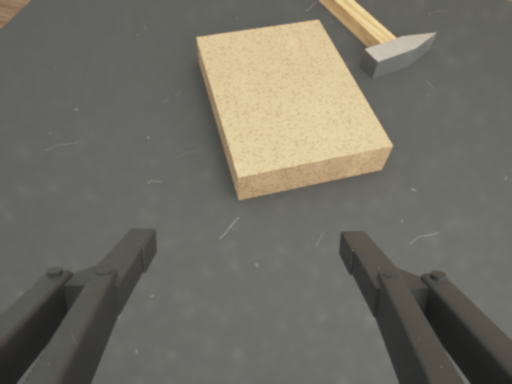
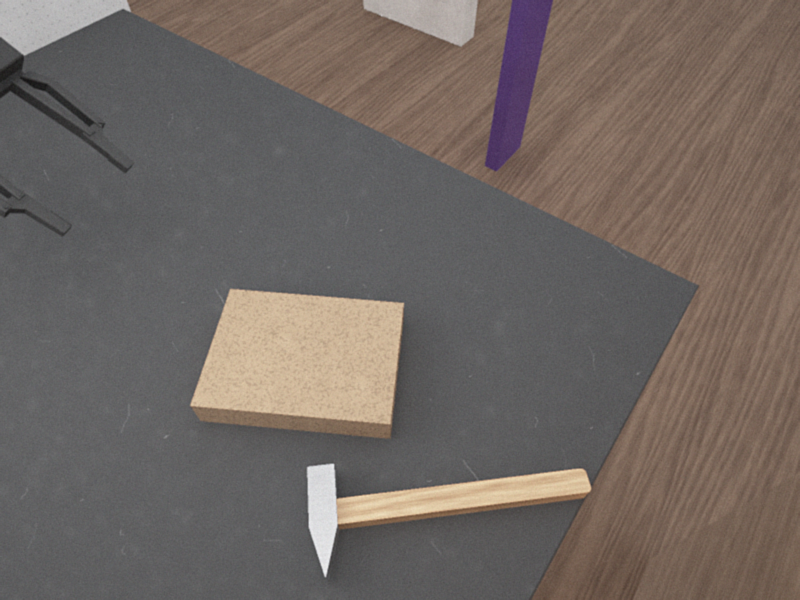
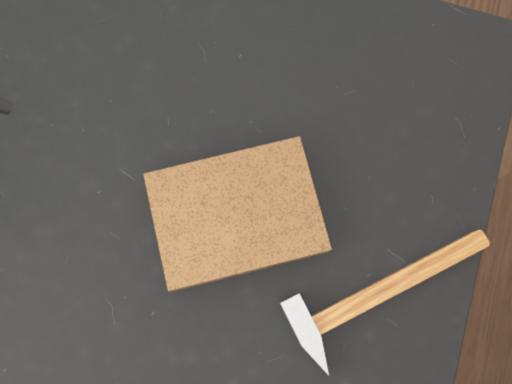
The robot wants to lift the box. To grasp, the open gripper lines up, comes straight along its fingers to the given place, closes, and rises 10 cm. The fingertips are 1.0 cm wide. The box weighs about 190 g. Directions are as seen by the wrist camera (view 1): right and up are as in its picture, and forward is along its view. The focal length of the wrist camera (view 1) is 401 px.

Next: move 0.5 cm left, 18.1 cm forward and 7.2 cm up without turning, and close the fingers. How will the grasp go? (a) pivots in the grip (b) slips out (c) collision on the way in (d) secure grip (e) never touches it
c

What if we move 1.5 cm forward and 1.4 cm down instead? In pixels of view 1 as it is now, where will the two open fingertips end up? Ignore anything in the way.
(164, 266) and (333, 268)

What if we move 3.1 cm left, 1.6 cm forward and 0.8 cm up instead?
(97, 219) and (265, 221)
